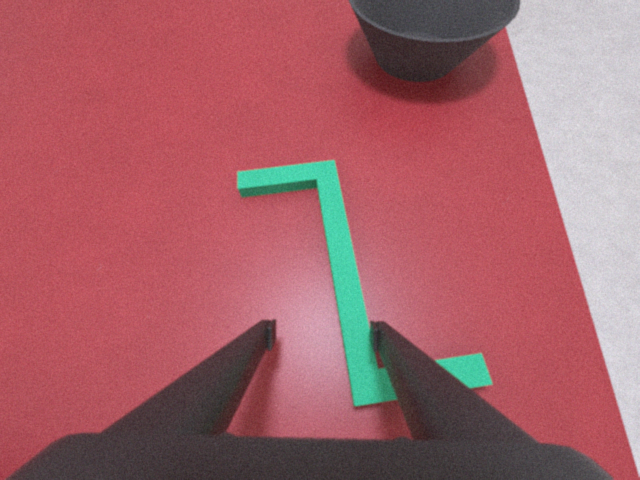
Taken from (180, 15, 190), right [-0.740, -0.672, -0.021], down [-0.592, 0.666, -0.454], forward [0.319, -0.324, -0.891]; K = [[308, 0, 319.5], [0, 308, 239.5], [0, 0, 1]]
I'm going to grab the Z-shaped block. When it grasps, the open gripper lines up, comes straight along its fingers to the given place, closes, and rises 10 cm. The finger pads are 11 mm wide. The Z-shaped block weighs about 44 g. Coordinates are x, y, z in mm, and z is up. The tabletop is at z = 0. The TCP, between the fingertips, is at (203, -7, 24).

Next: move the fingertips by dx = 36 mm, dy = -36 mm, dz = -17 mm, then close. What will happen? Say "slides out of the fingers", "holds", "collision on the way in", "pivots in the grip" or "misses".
holds
